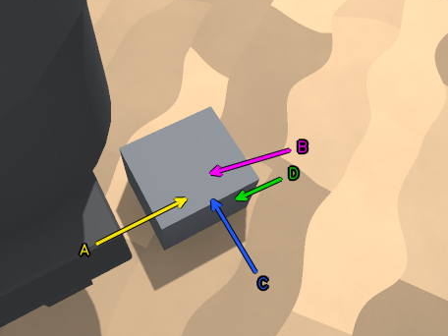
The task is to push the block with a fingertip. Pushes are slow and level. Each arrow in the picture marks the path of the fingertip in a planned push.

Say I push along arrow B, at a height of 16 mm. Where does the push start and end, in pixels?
From (289, 150) to (211, 173)

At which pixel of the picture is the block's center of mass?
(187, 179)

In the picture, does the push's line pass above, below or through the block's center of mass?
Through it

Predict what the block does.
It slides along with almost no turn.
